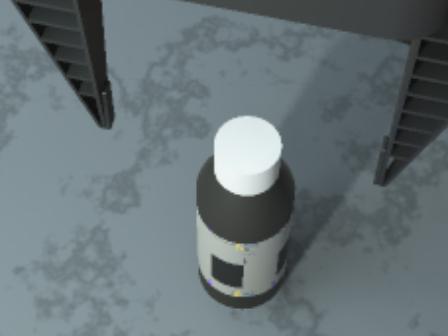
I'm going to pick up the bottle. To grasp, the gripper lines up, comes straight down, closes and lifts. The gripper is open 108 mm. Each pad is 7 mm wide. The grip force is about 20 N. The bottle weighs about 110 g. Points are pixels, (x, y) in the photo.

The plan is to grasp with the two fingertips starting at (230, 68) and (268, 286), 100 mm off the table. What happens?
It's held firmly, and lifts cleanly.
